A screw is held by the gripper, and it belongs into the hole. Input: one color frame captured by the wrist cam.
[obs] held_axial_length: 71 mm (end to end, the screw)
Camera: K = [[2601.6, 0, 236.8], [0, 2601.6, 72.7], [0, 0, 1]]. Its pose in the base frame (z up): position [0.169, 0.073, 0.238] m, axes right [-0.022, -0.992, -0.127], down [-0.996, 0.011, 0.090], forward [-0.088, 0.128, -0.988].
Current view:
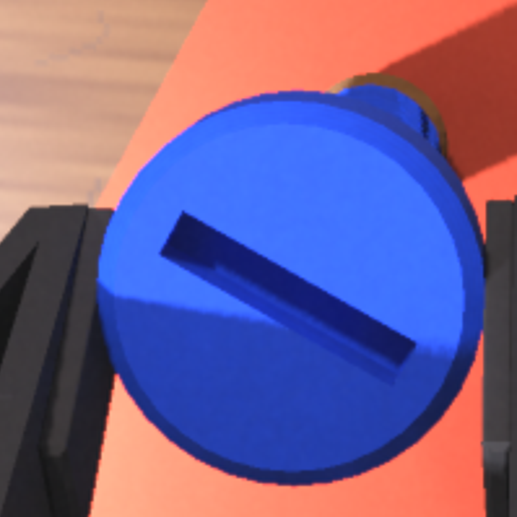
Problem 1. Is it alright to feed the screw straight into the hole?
Yes. It's lined up and straight, so slide it straight in.

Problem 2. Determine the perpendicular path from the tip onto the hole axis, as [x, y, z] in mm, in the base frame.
[0.0, 0.1, 0.0]

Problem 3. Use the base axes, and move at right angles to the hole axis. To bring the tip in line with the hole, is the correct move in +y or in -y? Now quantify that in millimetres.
+y, 0.1 mm

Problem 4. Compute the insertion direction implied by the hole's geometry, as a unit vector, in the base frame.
[0.00, 0.00, -1.00]
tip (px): (371, 152)
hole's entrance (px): (374, 146)
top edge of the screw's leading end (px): (371, 85)
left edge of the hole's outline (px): (301, 144)
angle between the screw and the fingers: 31°
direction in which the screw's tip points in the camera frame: [0.12, -0.09, 0.99]

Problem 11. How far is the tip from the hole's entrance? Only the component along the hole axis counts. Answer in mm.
Can't tell exactly when looking along the axis: about 0 to 13 mm. A look from the side would help.
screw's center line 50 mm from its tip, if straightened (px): (313, 244)
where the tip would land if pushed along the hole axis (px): (375, 146)
